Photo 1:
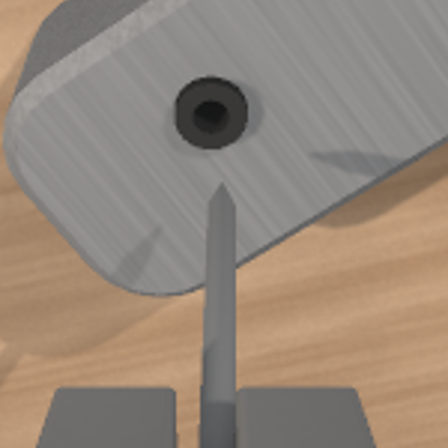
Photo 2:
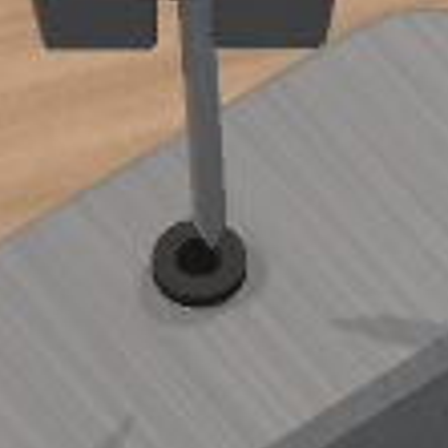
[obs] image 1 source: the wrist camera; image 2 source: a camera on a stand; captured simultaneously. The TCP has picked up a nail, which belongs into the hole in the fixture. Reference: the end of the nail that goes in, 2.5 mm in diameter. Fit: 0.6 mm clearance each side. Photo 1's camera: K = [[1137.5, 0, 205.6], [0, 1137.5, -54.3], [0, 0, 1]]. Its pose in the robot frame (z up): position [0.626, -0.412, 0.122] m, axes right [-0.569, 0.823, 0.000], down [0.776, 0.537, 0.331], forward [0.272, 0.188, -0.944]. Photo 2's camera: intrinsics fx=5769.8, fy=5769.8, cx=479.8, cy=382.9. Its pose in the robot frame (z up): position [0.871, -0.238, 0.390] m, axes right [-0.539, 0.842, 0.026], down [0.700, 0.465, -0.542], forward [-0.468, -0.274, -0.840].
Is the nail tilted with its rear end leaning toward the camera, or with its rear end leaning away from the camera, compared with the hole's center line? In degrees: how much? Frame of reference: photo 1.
Away, 1°

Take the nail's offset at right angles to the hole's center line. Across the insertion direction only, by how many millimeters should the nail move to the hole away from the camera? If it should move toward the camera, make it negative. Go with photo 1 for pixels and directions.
-4 mm

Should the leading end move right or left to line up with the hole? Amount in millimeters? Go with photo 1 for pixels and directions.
Left, 1 mm

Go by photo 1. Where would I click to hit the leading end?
(222, 184)

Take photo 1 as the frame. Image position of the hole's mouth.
(211, 117)

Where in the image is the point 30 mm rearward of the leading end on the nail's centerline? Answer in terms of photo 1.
(217, 422)

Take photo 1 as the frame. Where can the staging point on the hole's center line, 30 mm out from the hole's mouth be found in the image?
(212, 310)

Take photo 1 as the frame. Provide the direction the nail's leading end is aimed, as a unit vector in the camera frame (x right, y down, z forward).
[0.02, -0.35, 0.94]

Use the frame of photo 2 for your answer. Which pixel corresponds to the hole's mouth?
(199, 257)

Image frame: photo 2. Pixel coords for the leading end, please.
(211, 246)

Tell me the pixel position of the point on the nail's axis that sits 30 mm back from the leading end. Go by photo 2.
(196, 16)

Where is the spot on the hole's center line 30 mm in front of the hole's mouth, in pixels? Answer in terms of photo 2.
(192, 25)

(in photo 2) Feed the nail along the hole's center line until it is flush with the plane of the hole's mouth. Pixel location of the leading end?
(212, 295)

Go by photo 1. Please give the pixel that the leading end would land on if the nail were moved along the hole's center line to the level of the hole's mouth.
(221, 148)
